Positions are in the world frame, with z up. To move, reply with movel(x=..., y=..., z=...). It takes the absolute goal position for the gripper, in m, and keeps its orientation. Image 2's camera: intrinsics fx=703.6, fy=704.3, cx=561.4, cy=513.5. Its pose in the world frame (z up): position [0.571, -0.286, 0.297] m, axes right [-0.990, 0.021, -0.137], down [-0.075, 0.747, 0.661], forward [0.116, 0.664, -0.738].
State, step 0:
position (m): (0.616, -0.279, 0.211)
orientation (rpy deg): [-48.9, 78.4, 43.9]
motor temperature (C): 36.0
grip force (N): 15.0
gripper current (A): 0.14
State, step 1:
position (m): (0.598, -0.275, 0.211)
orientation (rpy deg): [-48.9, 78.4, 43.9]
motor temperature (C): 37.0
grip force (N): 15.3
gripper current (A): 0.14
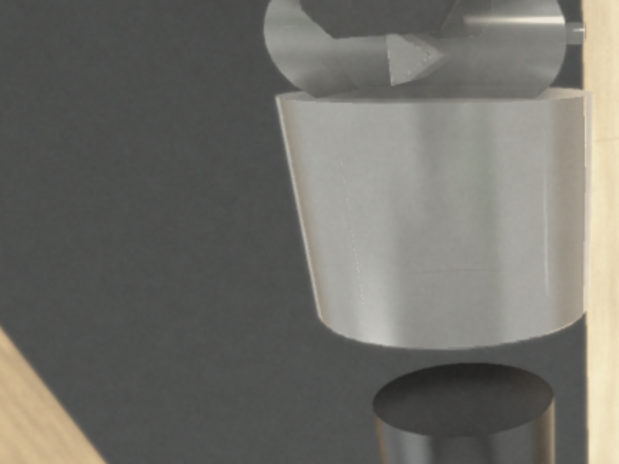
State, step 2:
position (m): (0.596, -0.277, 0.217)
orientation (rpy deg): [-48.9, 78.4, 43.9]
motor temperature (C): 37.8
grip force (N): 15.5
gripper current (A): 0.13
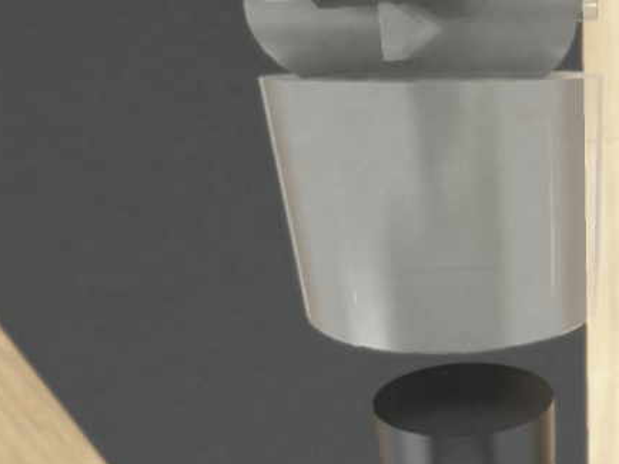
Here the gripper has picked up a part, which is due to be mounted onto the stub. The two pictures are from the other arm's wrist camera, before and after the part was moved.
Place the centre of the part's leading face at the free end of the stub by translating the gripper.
movel(x=0.596, y=-0.265, z=0.219)
